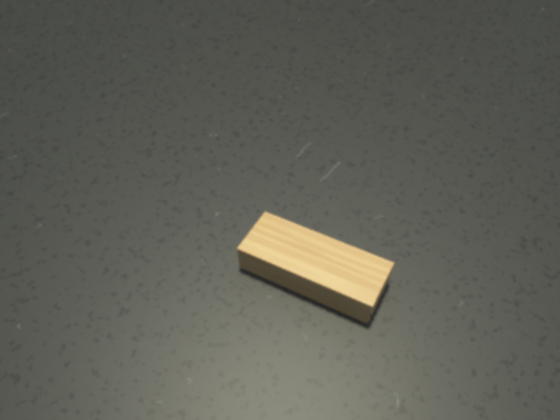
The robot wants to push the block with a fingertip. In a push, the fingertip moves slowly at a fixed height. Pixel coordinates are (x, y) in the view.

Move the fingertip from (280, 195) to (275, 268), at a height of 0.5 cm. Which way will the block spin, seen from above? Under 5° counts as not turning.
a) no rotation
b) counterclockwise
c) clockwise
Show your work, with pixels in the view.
In the view, it goes mostly down.
The center of mass is at (313, 265).
The push's line passes left of the center of mass.
Pushing down, left of the center of mass, turns it counterclockwise.
Answer: b
